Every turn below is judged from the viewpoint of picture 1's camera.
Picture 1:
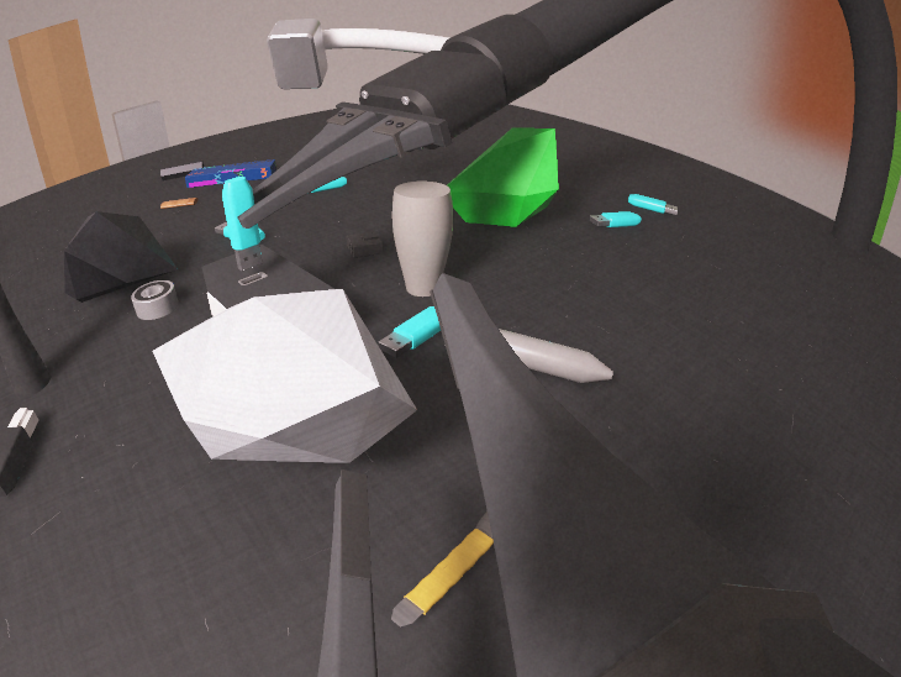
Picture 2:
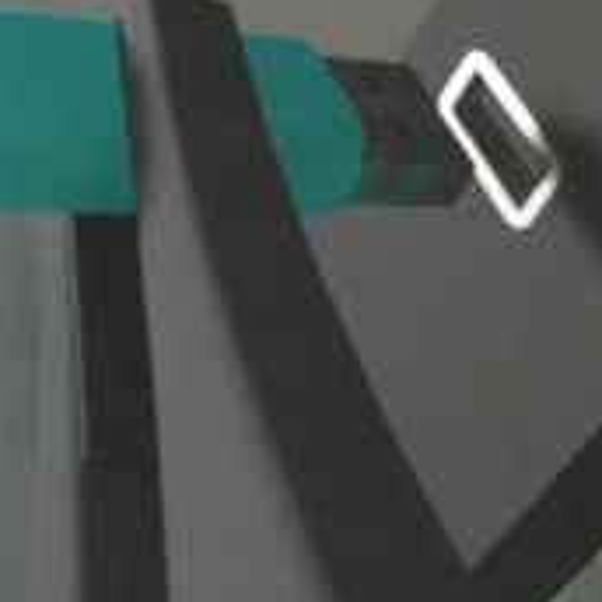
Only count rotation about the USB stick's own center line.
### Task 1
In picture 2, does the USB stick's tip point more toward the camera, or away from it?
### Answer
Away

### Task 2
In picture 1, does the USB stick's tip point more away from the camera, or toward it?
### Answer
Away
